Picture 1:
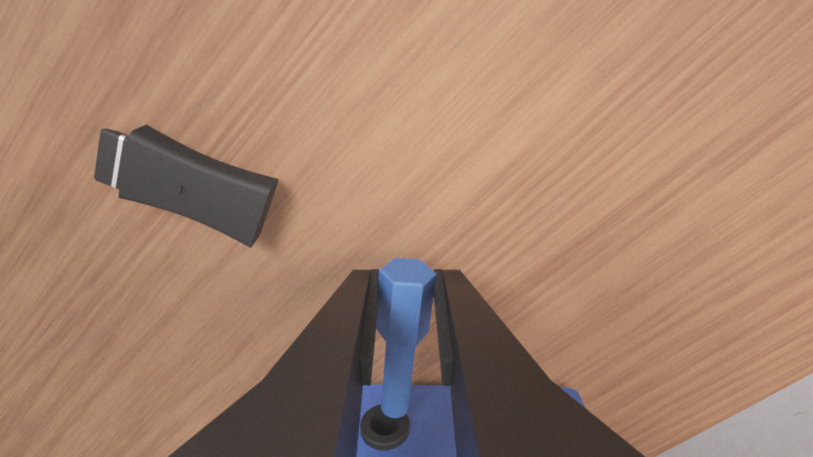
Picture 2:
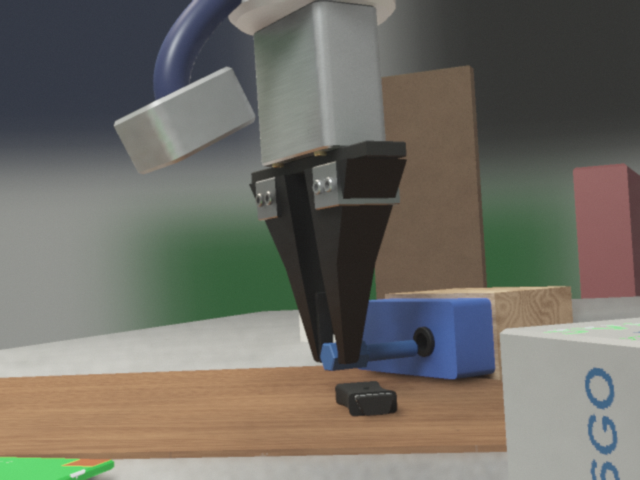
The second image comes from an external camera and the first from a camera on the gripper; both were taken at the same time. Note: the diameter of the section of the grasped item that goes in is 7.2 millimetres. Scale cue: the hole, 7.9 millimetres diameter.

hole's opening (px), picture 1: (384, 422)
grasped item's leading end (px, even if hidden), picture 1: (394, 409)
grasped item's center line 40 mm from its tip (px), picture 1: (406, 282)
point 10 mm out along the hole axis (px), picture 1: (384, 394)
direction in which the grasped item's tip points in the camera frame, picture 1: [-0.08, 0.89, 0.44]
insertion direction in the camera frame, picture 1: [0.00, 0.90, 0.44]
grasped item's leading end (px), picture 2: (414, 348)
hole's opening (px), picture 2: (421, 342)
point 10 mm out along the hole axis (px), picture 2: (402, 344)
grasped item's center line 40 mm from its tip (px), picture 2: (333, 356)
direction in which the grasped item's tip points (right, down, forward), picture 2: [0.88, -0.04, 0.47]
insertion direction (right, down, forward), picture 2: [0.84, -0.03, 0.54]
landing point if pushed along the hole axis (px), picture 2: (418, 347)
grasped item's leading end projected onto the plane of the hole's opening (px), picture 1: (394, 414)

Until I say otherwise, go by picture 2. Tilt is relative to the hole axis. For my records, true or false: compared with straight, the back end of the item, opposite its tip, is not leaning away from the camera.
False

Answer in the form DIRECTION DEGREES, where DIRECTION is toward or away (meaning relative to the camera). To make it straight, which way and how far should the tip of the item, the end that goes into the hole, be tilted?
away 5

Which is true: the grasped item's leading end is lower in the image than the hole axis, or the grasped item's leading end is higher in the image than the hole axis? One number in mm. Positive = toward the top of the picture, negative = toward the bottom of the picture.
-2.3

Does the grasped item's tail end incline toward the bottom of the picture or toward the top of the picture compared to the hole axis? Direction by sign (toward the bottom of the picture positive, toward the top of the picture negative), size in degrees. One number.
-1

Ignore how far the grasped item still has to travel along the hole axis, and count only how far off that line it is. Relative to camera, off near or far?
Far

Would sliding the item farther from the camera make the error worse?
Yes

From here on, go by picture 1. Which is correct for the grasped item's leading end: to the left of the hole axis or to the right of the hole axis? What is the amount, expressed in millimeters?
right, 2.6 mm

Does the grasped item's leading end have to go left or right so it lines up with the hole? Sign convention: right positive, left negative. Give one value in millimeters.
-2.6
